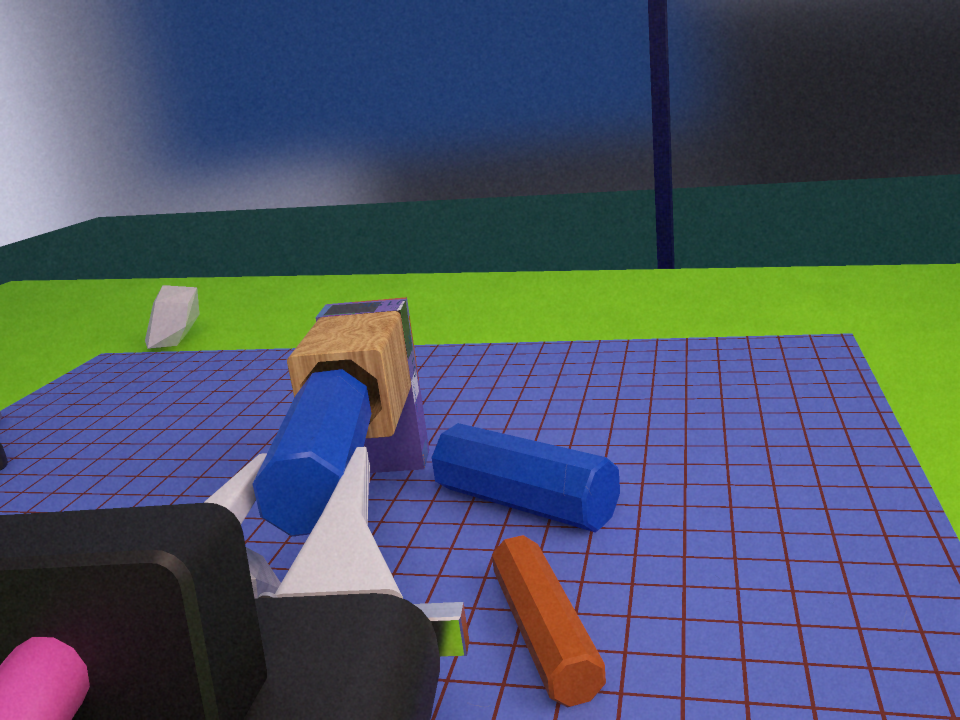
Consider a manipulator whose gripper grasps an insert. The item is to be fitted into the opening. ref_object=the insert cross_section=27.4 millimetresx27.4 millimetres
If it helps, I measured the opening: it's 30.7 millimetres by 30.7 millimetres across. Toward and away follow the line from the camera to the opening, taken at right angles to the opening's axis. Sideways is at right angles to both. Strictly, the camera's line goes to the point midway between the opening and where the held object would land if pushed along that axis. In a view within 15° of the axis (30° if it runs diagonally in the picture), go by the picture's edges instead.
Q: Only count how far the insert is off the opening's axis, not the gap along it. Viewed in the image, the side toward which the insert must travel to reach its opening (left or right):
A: Right
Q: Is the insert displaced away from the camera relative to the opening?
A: Yes
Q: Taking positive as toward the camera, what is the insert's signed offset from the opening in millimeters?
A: -2.0 mm
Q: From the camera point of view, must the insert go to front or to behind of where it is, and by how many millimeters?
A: To front, 2.0 mm
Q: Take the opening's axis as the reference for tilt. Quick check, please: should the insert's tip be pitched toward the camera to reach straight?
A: Yes
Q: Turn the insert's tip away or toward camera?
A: toward
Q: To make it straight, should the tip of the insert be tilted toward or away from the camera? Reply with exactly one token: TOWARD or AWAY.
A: TOWARD
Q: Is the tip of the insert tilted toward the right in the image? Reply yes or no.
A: no
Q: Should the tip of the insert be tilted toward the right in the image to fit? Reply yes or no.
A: yes
